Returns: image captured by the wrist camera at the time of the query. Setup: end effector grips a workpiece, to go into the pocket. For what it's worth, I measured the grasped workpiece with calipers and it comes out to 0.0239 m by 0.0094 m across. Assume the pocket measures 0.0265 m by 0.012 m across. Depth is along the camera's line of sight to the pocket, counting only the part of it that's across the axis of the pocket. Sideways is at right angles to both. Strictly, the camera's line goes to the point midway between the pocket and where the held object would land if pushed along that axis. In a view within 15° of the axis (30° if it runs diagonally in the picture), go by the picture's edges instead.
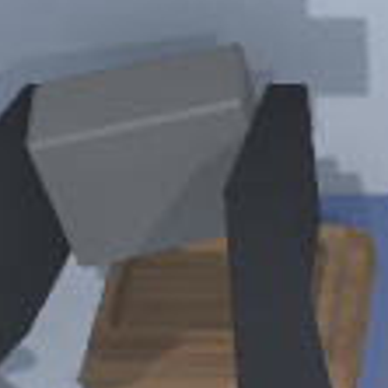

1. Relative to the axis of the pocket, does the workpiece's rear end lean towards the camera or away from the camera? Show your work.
If it were straight, the workpiece would be seen about 31° from end-on
It's seen about 36° from end-on
Its rear end leans 36 - 31 = 5° away from the camera, so its leading end points towards the camera
Final answer: away
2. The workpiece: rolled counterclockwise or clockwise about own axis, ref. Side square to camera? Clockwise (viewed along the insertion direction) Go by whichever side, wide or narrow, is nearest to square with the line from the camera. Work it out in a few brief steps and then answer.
Across its leading end, its midline runs from [87, 237] to [272, 196]
Square to the camera, that would run from [89, 260] to [267, 174]
So it's rolled about 17° clockwise
Final answer: clockwise
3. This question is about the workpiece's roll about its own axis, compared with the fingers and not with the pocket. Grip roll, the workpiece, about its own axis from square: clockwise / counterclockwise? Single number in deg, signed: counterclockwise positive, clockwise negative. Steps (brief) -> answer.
Across its leading end, its midline runs from [87, 237] to [272, 196]
Square in the fingers, that would run from [92, 216] to [269, 216]
So it's rolled about 14° counterclockwise
Final answer: 14
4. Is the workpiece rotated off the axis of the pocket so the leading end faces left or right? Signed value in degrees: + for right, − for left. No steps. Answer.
-3
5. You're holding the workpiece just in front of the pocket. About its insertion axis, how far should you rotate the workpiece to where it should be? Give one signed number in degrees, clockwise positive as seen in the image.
+14°
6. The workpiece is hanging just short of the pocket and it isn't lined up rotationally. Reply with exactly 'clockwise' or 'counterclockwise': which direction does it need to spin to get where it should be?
clockwise
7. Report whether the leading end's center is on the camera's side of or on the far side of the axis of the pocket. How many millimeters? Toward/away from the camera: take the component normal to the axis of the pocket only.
far side, 5.0 mm
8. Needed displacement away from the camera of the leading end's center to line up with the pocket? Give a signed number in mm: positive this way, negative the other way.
-5.0
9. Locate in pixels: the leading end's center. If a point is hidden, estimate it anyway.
[180, 216]
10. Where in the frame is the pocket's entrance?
[220, 282]
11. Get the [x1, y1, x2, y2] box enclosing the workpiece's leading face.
[84, 168, 272, 267]
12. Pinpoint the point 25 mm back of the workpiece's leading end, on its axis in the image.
[137, 92]
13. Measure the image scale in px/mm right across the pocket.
8.6
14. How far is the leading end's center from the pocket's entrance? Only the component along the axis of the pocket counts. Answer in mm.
10.7 mm
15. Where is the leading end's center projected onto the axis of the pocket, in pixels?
[202, 244]
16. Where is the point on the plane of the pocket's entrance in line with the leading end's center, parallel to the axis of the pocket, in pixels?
[199, 255]
